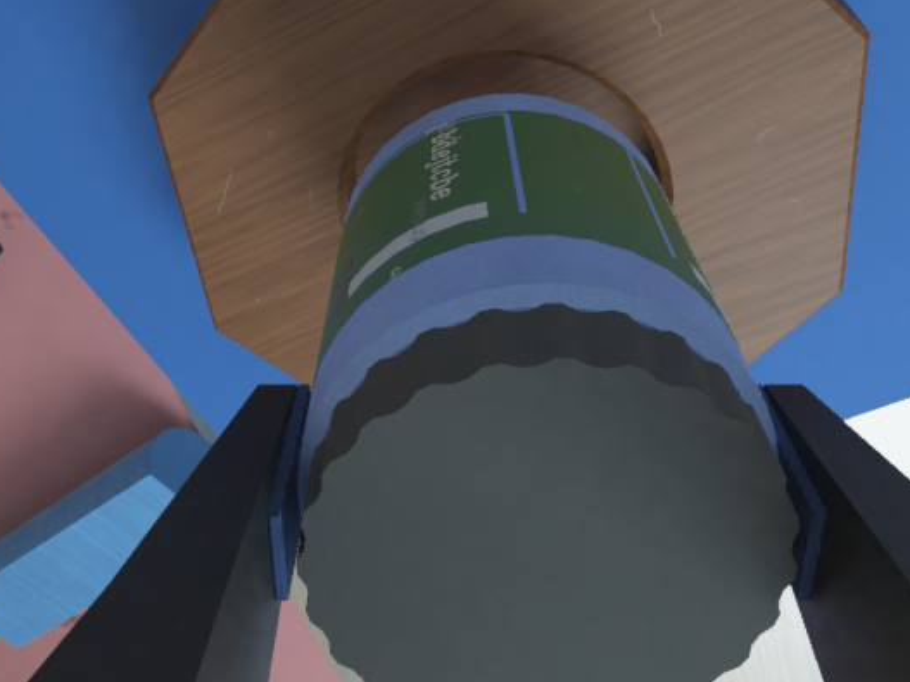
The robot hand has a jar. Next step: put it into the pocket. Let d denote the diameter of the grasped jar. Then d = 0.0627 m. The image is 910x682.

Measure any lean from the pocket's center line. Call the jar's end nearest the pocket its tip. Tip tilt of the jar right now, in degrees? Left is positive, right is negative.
+4°

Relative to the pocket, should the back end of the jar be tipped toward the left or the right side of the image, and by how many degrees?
Toward the left side, 4 degrees

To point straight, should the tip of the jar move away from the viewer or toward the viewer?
toward

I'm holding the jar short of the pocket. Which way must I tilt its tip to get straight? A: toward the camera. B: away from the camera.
A
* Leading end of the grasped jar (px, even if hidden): (505, 247)
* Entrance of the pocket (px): (503, 208)
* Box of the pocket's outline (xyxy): [347, 60, 663, 335]
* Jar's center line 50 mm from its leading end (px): (524, 393)
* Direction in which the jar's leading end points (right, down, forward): [-0.01, -0.46, 0.89]
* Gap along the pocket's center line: 16 mm
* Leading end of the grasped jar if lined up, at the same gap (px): (502, 249)
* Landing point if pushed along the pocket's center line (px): (506, 207)
